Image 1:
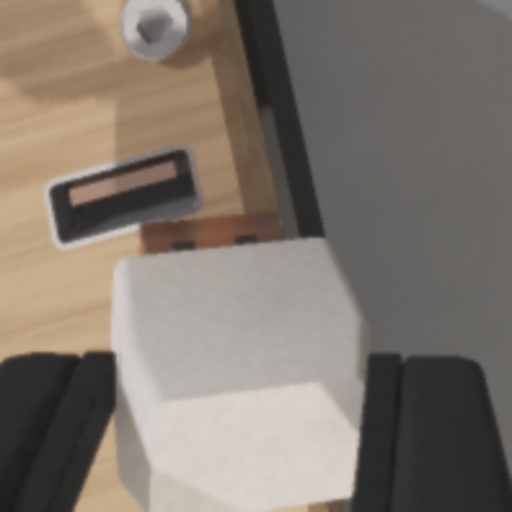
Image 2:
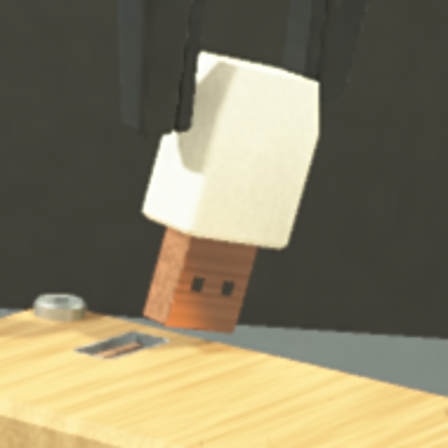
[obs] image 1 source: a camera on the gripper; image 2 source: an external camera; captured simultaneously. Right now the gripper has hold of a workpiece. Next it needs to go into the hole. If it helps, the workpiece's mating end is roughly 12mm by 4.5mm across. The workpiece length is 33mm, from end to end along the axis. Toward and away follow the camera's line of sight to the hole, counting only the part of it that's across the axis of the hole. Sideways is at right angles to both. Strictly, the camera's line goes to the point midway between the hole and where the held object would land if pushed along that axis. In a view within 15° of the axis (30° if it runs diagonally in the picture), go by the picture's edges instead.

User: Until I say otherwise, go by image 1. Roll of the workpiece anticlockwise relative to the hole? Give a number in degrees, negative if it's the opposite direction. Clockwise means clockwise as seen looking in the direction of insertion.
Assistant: -14
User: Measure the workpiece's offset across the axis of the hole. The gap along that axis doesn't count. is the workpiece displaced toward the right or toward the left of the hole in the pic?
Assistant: toward the right
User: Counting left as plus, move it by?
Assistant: 8.6 mm
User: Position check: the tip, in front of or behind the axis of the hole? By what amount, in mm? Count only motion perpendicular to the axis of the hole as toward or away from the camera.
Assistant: 0.3 mm behind
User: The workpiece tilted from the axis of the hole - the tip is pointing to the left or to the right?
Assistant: Left
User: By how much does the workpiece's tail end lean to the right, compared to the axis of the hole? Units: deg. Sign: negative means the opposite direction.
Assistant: 13
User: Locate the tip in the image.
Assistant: (207, 242)
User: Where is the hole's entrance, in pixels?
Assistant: (123, 196)
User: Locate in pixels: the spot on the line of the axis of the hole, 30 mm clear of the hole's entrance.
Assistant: (52, 337)
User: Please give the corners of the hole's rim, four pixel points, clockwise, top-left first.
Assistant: (47, 186), (186, 147), (199, 206), (59, 245)
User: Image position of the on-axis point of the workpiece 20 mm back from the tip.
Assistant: (235, 354)
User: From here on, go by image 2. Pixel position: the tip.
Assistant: (188, 325)
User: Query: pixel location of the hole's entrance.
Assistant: (121, 345)
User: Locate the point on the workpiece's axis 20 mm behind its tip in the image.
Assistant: (231, 169)
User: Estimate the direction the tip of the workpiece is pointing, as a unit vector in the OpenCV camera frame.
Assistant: [-0.27, 0.93, 0.24]
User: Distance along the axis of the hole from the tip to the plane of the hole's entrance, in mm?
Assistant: 2.4 mm
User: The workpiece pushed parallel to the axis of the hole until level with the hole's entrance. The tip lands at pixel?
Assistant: (187, 343)
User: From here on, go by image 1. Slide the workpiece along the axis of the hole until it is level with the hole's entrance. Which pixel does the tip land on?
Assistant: (210, 233)
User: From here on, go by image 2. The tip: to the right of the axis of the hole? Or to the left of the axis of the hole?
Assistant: Right
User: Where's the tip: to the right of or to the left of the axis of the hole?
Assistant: Right
